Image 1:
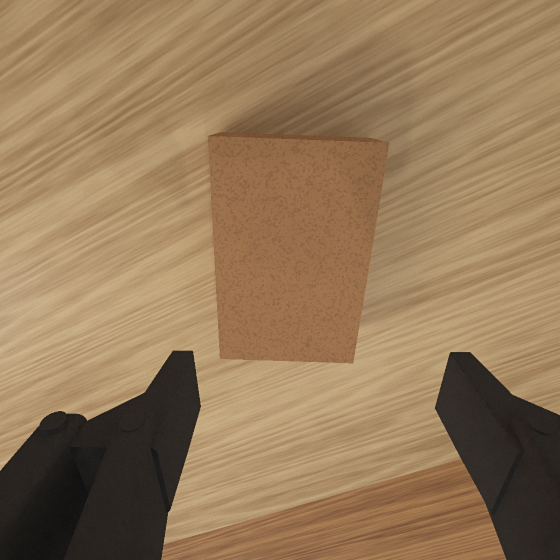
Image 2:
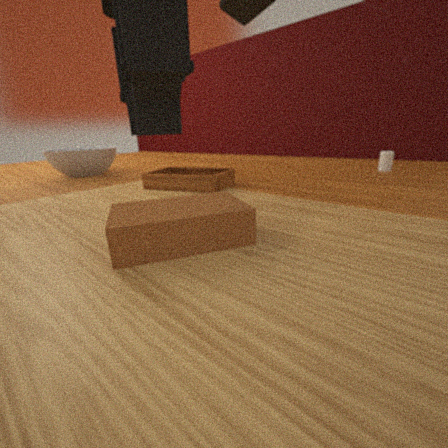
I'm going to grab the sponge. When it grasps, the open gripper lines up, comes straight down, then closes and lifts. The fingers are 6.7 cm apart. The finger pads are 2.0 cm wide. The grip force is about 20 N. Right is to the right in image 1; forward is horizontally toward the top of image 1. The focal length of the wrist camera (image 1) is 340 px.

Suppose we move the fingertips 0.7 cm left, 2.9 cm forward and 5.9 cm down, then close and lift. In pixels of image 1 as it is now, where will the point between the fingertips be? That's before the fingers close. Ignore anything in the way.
(291, 219)

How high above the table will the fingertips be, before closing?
1.5 cm

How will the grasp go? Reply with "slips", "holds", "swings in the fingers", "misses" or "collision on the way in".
holds

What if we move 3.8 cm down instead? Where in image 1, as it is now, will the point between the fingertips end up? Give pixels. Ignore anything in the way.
(309, 309)

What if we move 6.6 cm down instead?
(305, 277)

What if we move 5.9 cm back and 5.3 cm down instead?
(302, 396)

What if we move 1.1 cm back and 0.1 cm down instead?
(316, 406)
